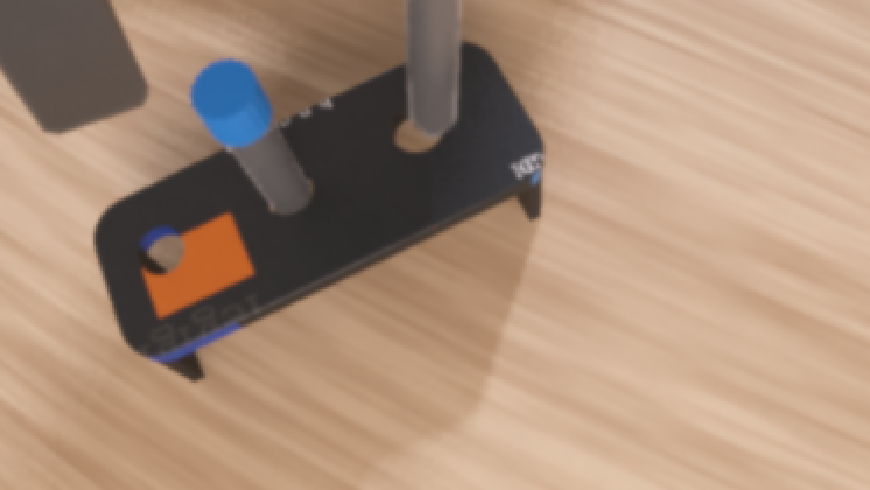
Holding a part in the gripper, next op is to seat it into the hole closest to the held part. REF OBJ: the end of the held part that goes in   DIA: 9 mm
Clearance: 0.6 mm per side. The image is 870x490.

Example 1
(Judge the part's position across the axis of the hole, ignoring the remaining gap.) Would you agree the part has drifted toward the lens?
Yes
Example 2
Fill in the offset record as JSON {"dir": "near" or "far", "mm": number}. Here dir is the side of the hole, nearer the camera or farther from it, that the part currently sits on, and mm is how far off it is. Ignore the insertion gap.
{"dir": "near", "mm": 4.2}
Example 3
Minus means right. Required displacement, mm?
2.8 mm
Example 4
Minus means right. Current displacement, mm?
-2.8 mm
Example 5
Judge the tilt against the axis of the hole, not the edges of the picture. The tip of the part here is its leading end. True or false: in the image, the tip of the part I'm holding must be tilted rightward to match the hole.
True
